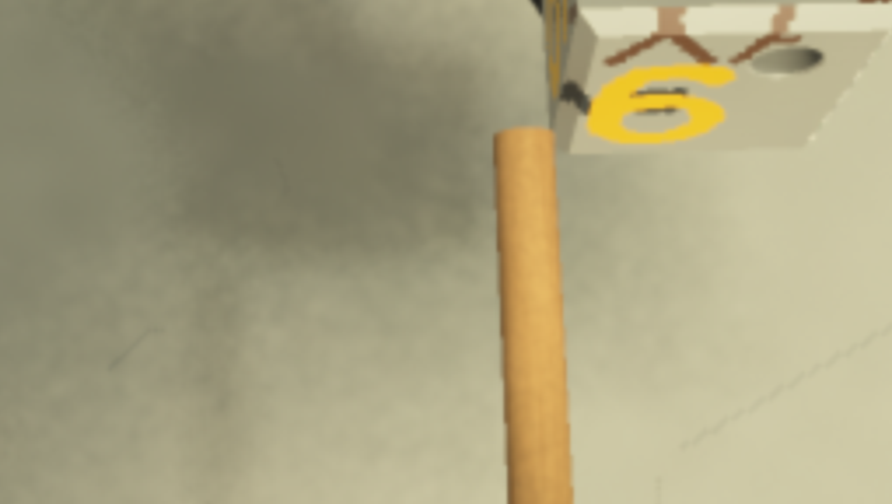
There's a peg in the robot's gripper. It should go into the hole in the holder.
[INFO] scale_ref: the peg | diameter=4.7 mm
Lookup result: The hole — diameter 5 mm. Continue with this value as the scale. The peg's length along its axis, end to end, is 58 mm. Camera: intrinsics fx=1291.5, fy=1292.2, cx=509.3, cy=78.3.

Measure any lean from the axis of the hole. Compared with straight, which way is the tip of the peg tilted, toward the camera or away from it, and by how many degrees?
Toward the camera, 6°
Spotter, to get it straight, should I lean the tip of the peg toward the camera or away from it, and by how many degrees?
Away from the camera, 6°
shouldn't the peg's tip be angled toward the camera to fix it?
no
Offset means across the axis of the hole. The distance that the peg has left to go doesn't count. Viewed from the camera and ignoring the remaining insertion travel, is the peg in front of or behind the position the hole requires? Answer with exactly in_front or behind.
behind
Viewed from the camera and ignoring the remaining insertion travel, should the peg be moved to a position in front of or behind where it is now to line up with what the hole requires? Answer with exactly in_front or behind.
in_front
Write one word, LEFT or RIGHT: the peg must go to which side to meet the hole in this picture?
RIGHT
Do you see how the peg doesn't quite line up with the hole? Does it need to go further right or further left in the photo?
It needs to go further right.
